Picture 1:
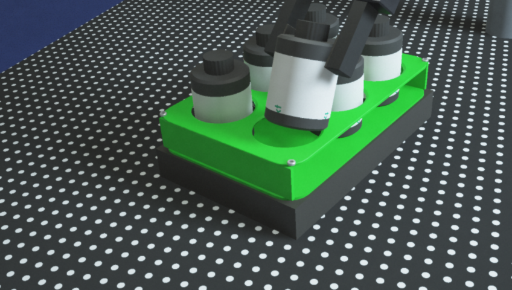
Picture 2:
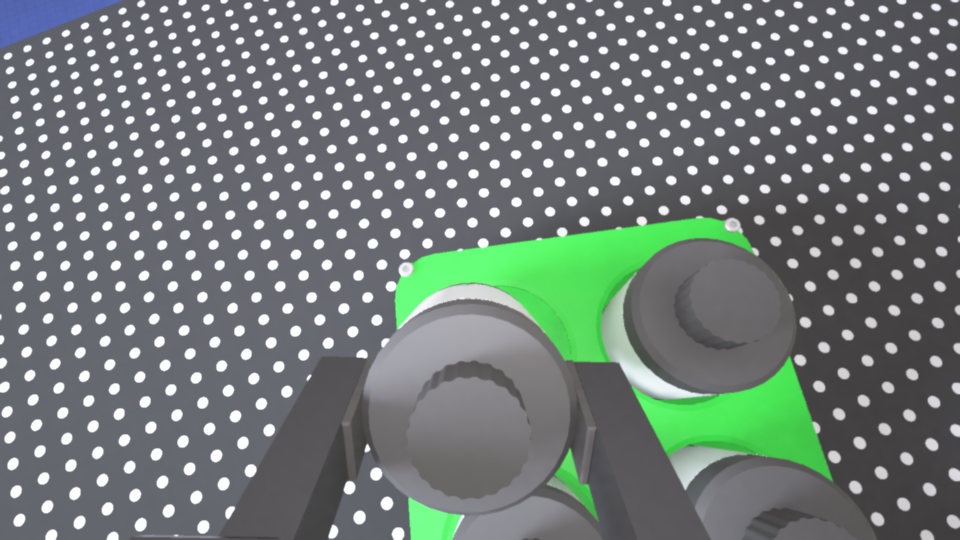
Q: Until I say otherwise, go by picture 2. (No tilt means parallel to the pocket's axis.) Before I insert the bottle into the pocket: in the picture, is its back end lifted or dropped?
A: Dropped
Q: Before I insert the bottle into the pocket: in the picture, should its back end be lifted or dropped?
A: Lifted
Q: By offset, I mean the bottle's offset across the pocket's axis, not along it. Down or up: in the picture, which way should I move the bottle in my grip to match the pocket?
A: down
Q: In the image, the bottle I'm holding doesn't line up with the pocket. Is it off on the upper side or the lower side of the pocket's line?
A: upper
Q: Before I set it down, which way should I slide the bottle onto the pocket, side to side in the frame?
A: Right
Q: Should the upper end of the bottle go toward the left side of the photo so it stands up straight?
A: Yes
